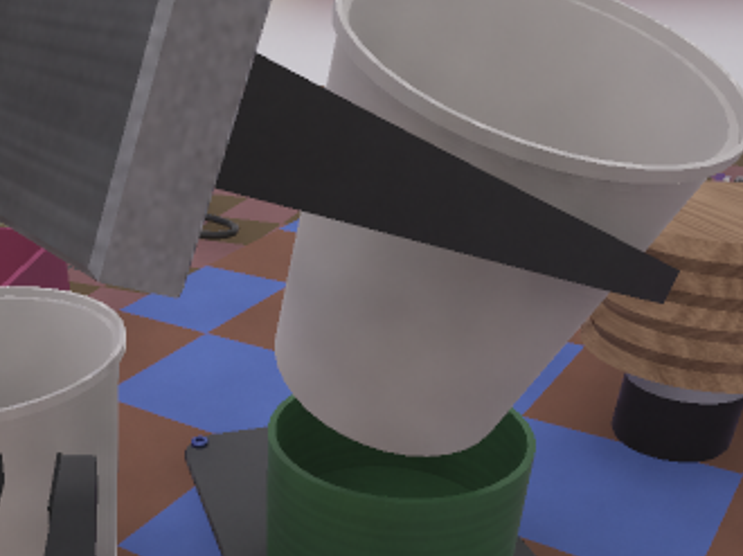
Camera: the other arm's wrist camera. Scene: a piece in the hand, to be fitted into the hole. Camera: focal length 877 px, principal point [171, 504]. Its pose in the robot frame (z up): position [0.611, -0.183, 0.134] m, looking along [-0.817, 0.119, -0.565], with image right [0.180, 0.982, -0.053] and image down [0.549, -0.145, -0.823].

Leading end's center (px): [388, 367]
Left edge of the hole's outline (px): [276, 420]
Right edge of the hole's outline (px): [527, 439]
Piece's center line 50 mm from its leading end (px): [500, 136]
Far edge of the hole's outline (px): [402, 376]
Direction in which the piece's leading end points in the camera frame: [-0.16, 0.61, 0.78]
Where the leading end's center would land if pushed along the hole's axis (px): [382, 436]
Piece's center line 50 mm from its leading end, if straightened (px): [414, 100]
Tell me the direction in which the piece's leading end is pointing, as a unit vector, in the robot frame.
[-0.33, -0.15, -0.93]
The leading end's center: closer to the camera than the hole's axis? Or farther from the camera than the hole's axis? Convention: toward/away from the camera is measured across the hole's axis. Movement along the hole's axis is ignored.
Closer
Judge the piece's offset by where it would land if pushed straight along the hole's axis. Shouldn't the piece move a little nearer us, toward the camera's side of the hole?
No
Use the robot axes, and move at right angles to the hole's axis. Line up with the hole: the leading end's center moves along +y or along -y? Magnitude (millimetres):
+y, 4 mm
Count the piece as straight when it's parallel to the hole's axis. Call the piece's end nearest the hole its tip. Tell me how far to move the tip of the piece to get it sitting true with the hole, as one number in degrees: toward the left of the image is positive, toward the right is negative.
-16°
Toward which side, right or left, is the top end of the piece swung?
right
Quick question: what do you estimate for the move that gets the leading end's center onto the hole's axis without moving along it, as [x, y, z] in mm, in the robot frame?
[-1.4, 4.1, 0.0]
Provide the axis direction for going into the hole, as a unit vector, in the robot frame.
[0.00, 0.00, -1.00]
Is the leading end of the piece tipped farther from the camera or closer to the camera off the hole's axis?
Farther
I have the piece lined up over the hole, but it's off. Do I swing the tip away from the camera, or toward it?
Toward the camera.
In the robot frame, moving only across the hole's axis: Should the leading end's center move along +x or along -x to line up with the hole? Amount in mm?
-x, 1 mm
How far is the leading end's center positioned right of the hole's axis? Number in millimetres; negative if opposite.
-3
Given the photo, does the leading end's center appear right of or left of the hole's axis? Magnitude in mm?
Left, 3 mm
